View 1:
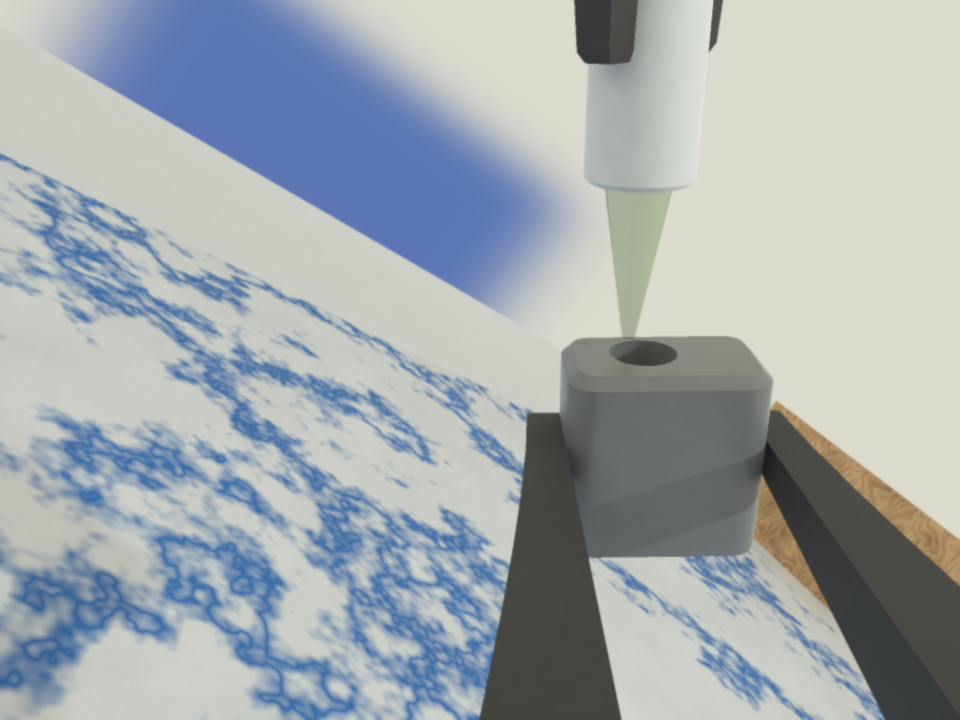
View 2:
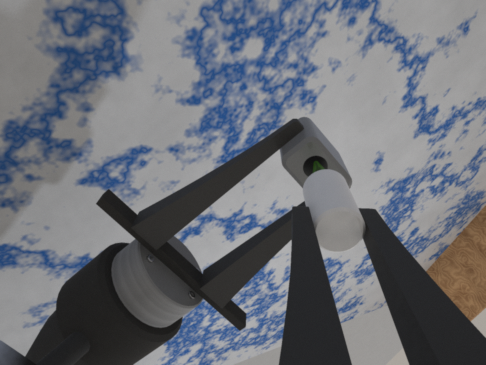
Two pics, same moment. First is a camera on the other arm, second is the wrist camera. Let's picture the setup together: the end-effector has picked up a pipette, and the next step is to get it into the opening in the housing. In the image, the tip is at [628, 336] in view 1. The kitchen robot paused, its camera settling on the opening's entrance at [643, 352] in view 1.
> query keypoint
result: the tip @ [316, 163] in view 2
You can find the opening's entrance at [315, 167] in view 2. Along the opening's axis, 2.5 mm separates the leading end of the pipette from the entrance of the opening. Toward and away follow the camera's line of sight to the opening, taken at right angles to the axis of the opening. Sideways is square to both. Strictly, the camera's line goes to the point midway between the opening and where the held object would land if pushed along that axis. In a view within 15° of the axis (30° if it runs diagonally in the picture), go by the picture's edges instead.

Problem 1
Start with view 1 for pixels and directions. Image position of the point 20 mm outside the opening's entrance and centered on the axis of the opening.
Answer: [649, 245]
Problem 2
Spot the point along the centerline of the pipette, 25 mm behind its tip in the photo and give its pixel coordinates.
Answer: [637, 200]
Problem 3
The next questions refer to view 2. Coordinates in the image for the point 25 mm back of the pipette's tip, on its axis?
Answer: [323, 185]
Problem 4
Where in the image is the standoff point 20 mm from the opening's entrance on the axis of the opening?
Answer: [320, 184]
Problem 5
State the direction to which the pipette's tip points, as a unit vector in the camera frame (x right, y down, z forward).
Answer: [0.02, -0.43, 0.90]
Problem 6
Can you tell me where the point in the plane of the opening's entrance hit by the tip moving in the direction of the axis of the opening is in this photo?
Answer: [315, 161]
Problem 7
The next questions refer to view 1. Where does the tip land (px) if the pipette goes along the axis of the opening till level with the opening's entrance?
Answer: [627, 348]
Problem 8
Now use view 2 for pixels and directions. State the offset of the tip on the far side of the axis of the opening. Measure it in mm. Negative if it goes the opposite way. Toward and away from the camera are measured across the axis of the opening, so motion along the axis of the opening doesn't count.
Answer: -3.1
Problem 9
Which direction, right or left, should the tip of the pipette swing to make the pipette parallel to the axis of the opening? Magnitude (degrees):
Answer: 0°
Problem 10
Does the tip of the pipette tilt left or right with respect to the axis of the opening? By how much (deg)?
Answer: 0°
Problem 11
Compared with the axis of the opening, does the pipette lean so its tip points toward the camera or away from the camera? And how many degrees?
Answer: 1° toward
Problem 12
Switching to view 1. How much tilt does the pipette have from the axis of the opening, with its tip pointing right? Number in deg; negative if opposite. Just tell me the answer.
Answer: -1
